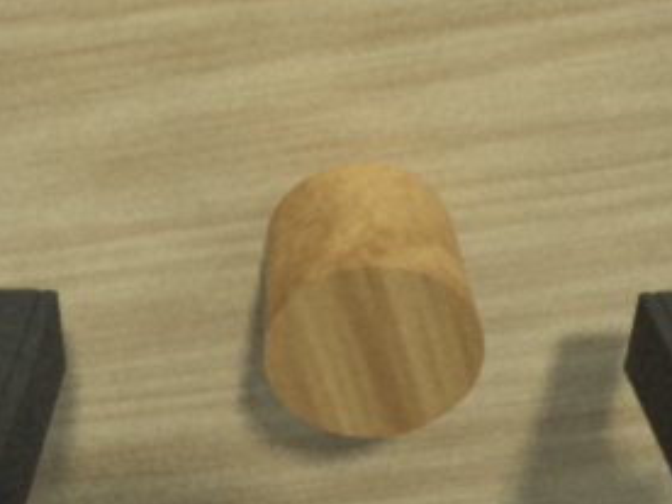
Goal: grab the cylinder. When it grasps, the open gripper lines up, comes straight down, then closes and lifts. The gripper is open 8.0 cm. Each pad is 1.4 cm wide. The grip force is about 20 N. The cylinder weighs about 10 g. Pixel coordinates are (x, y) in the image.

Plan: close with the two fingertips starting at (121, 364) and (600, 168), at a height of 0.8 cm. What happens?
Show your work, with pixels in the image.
Way in: clear.
The fingers overlap it by 1.7 cm from their tips.
Width at the pads: 2.9 cm
Once gripped, the pads press on it head-on.
Weight: about 10 g
Center of mass: (366, 294), 0.1 cm horizontally from the middle of where it's gripped
The pads can hold that.
Answer: It's held firmly, and lifts cleanly.
